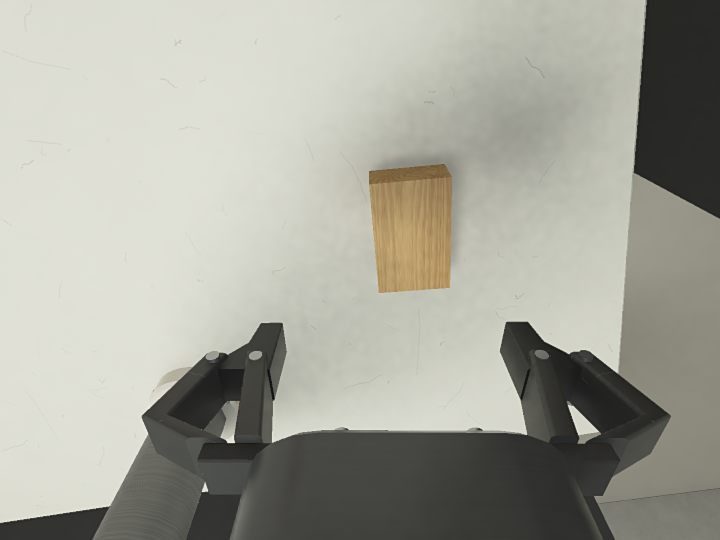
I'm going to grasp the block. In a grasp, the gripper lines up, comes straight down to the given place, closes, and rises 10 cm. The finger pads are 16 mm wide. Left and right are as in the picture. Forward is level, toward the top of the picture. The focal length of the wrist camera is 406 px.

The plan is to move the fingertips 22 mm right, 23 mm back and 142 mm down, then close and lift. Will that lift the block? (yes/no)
yes

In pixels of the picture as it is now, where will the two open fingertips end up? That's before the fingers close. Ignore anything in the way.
[350, 236] and [470, 235]
